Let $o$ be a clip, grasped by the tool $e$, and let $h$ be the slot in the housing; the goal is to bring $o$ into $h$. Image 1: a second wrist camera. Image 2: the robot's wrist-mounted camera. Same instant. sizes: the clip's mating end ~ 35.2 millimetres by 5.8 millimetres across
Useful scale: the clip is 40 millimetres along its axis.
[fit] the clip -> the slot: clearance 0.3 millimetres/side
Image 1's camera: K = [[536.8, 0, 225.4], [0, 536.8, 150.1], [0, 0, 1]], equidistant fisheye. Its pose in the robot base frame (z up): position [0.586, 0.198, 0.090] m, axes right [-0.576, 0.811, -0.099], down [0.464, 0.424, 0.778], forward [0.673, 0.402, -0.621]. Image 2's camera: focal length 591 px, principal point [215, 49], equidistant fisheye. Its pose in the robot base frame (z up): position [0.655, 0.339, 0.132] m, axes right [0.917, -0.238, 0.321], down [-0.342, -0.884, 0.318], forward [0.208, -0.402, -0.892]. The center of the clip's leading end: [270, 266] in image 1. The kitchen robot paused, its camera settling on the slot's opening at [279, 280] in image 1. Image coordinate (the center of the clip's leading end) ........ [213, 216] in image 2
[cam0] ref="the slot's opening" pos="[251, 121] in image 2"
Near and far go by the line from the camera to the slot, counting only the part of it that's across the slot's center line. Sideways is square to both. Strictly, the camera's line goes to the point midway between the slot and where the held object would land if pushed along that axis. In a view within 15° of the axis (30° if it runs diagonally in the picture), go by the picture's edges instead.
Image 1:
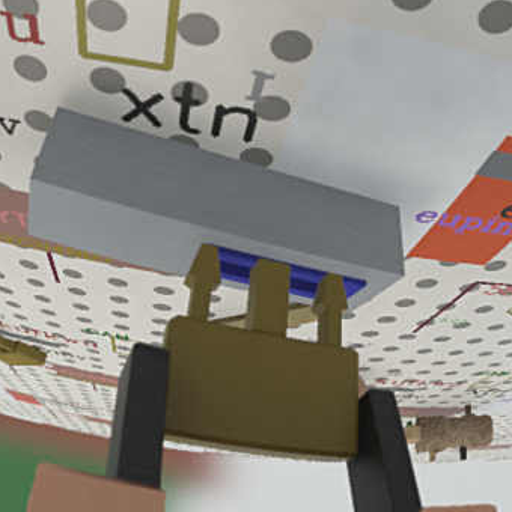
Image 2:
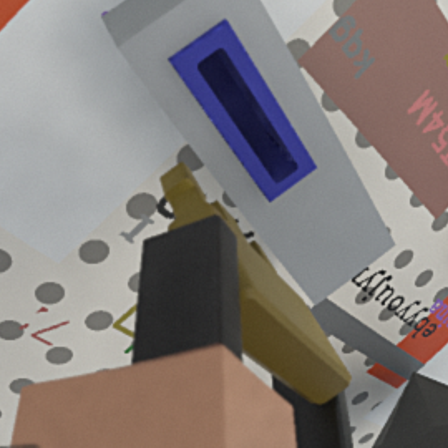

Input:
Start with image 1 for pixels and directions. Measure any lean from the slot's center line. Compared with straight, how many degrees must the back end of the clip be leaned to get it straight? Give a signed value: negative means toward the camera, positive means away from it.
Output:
+2.3°
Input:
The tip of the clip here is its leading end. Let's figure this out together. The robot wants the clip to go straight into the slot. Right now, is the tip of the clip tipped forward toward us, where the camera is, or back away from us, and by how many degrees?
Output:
Back away from us, 2.3 degrees.
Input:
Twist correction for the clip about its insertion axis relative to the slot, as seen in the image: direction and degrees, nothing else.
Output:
clockwise 3.0°
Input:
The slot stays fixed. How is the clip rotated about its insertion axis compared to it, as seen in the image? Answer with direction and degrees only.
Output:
counterclockwise 3.0 degrees
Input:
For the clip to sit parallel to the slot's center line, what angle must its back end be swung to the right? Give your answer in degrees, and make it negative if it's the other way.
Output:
+0.4
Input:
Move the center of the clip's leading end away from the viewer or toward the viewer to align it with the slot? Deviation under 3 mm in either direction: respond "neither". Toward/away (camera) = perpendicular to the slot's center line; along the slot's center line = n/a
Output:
Away
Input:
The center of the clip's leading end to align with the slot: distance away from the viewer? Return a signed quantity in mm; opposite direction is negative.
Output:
+20.0
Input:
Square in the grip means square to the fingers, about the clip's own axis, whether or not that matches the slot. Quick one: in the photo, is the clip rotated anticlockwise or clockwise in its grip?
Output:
It's rotated anticlockwise in its grip.
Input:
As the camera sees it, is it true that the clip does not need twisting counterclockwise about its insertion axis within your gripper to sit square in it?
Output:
Yes
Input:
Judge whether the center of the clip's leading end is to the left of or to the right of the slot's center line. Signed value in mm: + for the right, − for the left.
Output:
-2.3
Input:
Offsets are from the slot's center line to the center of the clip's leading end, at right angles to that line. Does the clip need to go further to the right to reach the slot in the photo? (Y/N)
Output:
Y
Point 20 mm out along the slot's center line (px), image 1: [274, 356]
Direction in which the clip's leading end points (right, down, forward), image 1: [0.11, -0.75, 0.65]
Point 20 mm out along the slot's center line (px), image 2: [293, 168]
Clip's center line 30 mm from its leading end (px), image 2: [268, 318]
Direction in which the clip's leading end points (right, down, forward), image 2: [-0.30, -0.35, 0.88]
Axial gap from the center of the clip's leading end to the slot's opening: 6.0 mm
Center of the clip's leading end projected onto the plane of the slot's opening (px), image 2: [204, 200]
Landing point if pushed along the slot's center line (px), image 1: [271, 241]
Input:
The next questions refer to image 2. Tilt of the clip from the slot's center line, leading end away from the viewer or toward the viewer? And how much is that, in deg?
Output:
Toward, 1.3 degrees
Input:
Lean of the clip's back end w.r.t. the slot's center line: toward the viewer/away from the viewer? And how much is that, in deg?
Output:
Away, 1.3 degrees
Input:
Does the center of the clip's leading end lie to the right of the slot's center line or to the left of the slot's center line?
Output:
Left
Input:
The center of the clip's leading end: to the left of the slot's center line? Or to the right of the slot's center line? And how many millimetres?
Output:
Left, 17.6 mm
